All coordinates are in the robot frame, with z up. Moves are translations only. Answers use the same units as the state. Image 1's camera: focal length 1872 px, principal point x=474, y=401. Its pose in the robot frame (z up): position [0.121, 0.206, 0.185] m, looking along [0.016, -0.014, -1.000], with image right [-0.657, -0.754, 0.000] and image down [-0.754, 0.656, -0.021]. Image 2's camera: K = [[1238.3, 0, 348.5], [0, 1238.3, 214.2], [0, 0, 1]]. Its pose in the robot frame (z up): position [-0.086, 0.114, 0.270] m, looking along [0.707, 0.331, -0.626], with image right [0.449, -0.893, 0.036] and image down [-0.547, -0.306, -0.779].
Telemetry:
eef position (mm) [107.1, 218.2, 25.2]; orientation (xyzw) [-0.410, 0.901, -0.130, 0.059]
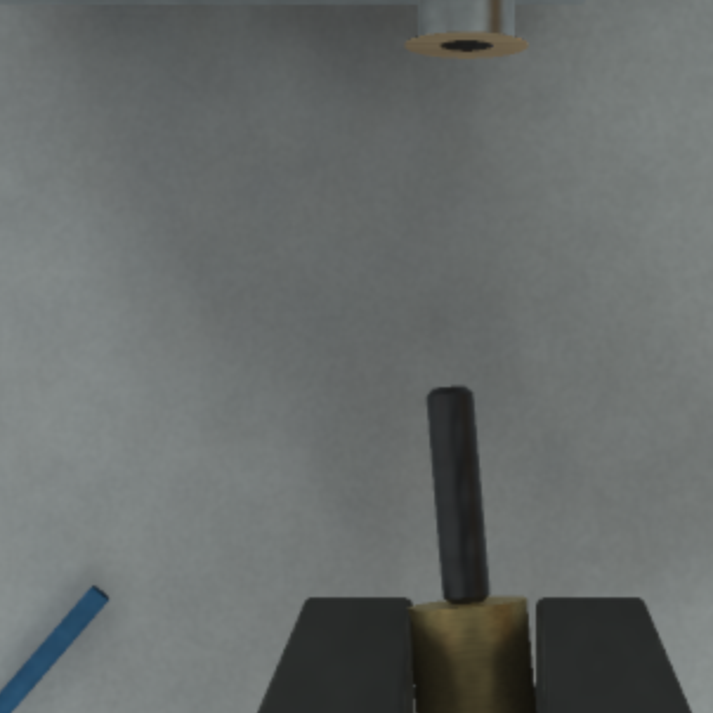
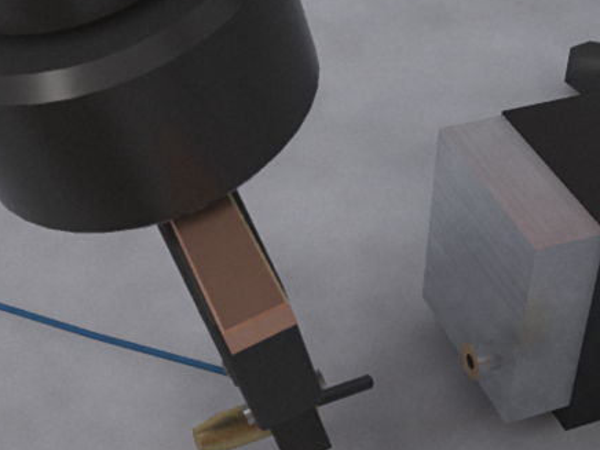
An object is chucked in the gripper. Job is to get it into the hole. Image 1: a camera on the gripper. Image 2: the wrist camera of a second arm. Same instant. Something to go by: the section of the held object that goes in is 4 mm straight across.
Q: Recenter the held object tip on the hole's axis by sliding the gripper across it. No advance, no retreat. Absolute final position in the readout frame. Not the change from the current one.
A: [106.2, 217.1, 23.6]
